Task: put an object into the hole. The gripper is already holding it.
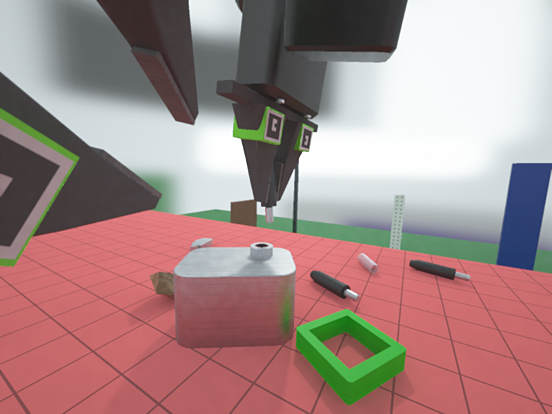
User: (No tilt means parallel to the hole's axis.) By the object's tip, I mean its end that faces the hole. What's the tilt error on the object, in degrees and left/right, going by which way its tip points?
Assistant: 4° right
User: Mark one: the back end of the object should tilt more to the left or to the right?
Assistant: right
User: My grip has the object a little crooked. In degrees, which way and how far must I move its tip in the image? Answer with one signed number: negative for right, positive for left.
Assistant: 4°
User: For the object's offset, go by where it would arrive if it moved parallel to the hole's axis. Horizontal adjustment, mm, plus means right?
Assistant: -5.0 mm
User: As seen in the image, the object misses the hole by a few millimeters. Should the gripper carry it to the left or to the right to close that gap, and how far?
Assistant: To the left, 5.0 mm
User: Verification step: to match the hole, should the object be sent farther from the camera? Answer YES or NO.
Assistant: NO
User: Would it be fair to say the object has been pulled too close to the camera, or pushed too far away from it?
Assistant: pushed
